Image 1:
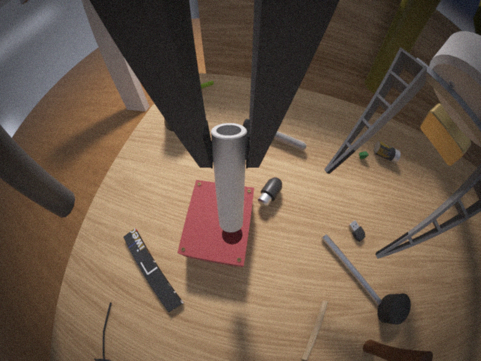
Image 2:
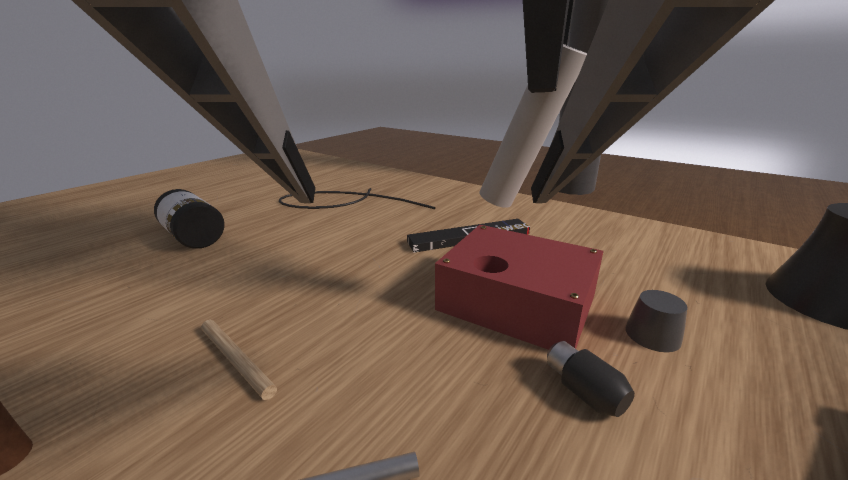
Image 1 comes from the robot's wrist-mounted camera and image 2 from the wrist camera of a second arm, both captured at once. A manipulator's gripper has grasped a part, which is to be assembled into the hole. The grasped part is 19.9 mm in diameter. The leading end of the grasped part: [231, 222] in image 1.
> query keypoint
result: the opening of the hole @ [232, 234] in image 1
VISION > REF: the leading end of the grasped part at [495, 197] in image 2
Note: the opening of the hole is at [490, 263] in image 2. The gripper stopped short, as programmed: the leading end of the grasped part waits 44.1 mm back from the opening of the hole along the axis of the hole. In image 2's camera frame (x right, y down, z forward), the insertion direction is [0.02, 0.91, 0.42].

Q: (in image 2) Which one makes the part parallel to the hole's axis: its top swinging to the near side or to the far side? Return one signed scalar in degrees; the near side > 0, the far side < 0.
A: -5
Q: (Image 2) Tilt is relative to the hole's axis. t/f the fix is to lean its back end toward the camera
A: false
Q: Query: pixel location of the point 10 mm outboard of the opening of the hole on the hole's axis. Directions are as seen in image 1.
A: [231, 232]
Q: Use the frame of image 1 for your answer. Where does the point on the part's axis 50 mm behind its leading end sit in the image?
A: [229, 176]
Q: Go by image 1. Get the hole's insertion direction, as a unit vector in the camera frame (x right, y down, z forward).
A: [0.00, 0.49, 0.87]
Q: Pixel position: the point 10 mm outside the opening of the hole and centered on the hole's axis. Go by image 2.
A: [491, 249]
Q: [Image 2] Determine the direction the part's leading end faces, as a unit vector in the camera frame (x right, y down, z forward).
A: [-0.30, 0.79, 0.53]
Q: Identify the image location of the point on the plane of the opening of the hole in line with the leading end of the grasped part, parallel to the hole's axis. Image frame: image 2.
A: [491, 264]
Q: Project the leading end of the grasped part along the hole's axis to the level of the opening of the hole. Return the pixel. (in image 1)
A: [232, 234]
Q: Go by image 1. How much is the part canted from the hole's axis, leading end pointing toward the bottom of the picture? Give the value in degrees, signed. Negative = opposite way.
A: 21
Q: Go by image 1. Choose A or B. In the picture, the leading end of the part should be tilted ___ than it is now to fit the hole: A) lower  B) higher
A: B
